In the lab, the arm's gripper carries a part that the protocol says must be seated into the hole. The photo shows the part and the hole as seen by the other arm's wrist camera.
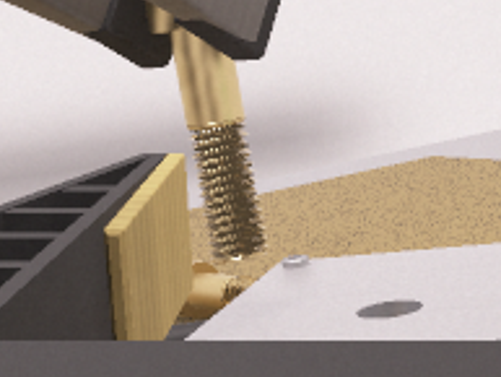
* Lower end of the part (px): (240, 256)
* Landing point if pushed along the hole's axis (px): (248, 309)
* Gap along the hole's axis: 11.0 mm
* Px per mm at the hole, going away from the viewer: 1.3
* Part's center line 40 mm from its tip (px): (204, 58)
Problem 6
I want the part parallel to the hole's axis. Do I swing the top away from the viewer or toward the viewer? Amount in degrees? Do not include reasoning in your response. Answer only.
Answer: Toward, 1.6°
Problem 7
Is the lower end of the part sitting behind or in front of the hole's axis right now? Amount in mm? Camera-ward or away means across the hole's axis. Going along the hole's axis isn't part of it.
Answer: Behind, 17.1 mm
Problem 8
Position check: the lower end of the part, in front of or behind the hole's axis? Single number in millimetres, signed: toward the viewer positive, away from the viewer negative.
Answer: -17.1
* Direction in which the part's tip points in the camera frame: [0.15, 0.98, 0.15]
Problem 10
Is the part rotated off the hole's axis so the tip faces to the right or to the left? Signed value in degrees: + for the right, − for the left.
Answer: 1.7
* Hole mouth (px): (389, 309)
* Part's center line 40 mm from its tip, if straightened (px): (210, 57)
